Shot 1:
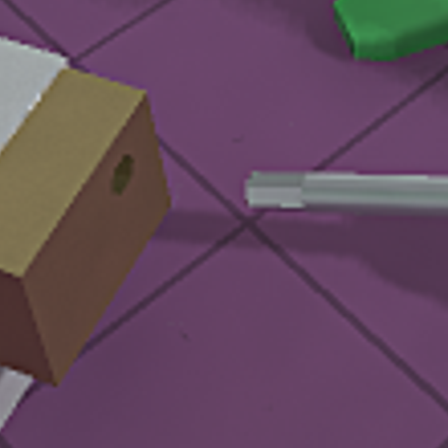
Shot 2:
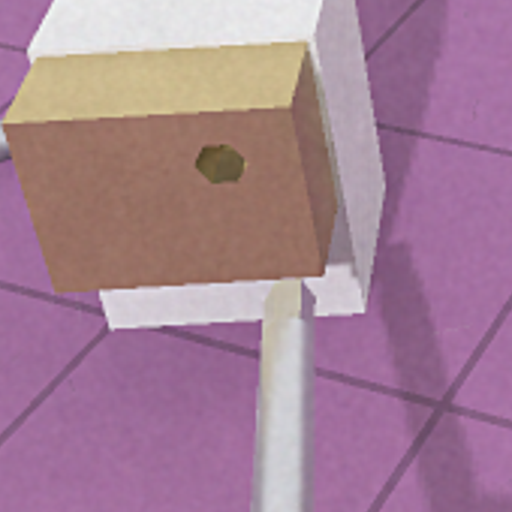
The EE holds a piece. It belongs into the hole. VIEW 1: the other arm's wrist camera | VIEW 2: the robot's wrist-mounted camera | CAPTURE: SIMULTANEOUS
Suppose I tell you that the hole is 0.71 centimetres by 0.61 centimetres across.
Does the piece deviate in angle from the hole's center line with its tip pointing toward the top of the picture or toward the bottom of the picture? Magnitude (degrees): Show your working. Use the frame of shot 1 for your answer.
Tip at (251, 190)
30 mm back along its center line: (427, 196)
If it were straight, that would be at (423, 246)
The difference has a component of 47.9 px toward the top of the picture
At about 6.59 px/mm, that's 47.9 / 6.59 = 7.3 mm
Its rear end leans asin(7.3 / 30) = 14° that way, so its tip points toward the bottom of the picture
Final answer: down, 14°
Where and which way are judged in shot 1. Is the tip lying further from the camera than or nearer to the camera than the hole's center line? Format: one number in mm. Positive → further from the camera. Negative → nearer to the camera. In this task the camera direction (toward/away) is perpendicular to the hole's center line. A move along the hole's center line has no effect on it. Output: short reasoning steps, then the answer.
Shot 1: tip at (251, 190), hole at (122, 174)
Shot 2: tip at (289, 297), hole at (221, 164)
Let g be the gap along the axis, d the offset away from shot 1's camera, and s the offset downward in shot 1
s ≈ -3.8 mm
In shot 1 it looks 20.6 mm out along the axis: 0.91 g + 0.42 d = 20.6
In shot 2 it looks 12.8 mm across the axis (right is positive): 0.83 d - 0.56 s = 12.8
Solving: g = 16.7 mm, d = 12.9 mm
Final answer: 12.9
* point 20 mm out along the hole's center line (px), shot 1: (234, 211)
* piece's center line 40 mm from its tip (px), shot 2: (282, 497)
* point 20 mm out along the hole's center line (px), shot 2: (189, 266)
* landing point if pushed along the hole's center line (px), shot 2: (309, 211)
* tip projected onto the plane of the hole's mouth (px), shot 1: (161, 161)
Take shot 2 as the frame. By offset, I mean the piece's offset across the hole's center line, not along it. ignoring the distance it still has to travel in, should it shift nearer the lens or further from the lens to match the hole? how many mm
nearer the lens, 4.6 mm
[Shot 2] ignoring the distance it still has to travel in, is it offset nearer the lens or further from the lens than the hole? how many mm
further from the lens, 4.6 mm
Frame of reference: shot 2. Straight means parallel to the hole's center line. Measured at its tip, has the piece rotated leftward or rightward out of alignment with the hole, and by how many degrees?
Leftward, 5°
